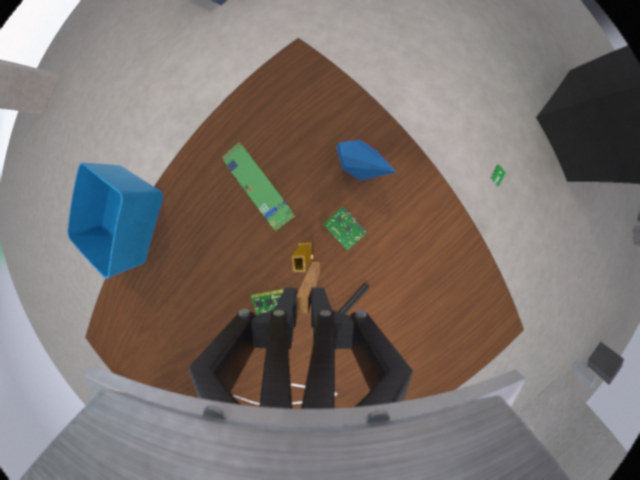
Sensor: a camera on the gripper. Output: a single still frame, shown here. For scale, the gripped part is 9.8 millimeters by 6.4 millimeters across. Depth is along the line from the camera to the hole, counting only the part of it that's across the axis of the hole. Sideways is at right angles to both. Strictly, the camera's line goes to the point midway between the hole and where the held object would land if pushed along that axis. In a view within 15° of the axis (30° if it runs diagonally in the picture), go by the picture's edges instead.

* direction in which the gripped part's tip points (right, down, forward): [0.12, -0.19, 0.97]
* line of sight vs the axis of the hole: 17°
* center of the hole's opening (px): (298, 263)
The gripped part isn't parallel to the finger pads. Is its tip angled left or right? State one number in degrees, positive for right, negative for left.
7
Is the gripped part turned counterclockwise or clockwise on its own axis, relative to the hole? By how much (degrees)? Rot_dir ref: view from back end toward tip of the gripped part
clockwise, 4°
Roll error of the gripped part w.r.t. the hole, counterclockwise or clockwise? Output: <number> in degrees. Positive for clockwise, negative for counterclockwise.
4
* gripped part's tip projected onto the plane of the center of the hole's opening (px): (316, 266)
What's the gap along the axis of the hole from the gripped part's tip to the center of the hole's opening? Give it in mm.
Can't tell exactly from this far: probably 0 to 9 mm. A closer look would help.
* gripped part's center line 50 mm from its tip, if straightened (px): (310, 288)
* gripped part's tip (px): (315, 267)
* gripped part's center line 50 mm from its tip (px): (308, 287)
